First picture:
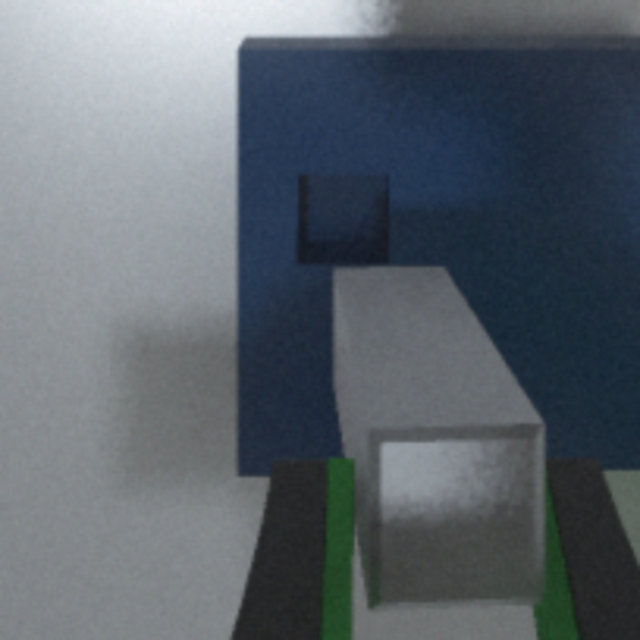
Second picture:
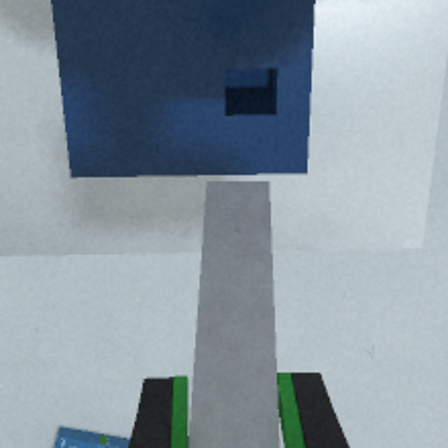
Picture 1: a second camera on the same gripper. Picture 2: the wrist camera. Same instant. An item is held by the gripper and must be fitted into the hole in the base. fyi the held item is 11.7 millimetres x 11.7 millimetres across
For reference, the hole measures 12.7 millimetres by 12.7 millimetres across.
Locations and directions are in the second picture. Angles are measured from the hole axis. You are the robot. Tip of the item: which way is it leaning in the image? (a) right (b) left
a
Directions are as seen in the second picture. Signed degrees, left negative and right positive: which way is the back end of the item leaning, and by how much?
-3°
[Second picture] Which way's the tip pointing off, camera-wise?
Toward the camera.
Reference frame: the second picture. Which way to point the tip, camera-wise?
Away from the camera.
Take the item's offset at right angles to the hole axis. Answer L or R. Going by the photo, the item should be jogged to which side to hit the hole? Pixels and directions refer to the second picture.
R
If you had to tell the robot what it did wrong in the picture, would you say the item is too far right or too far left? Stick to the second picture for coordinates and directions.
I'd say it's too far left.
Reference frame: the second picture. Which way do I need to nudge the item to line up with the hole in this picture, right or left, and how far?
Right, 4.7 mm
